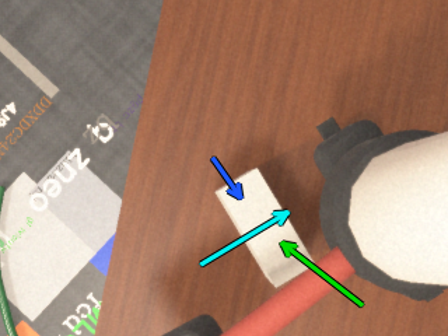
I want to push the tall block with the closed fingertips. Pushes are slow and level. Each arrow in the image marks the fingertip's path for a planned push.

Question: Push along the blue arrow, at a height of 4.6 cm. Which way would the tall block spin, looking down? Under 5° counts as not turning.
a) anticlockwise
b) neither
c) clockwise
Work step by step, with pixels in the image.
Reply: The push goes from [213, 158] to [240, 197].
In the image, it goes mostly down.
The center of mass is at [261, 225].
The push's line passes through the center of mass.
Pushing down, through the center of mass, slides it with almost no turn.
Answer: b
